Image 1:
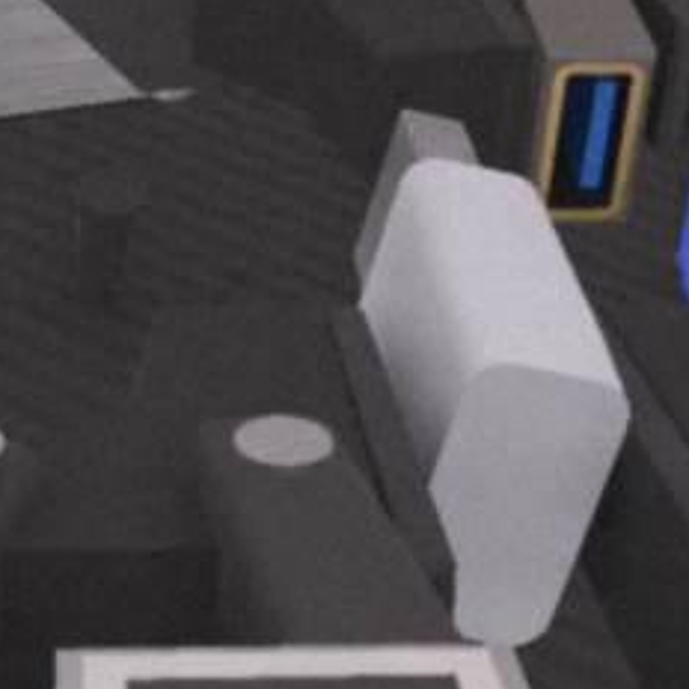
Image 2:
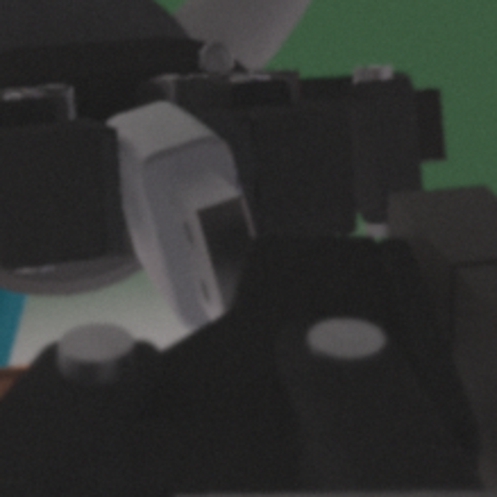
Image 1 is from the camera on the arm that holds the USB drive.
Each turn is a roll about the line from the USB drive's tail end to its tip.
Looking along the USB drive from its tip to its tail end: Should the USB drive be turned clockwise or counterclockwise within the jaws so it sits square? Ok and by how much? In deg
14° clockwise

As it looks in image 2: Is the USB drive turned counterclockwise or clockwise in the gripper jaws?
counterclockwise

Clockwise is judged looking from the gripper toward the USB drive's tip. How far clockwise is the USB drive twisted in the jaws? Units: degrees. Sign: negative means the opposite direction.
+14
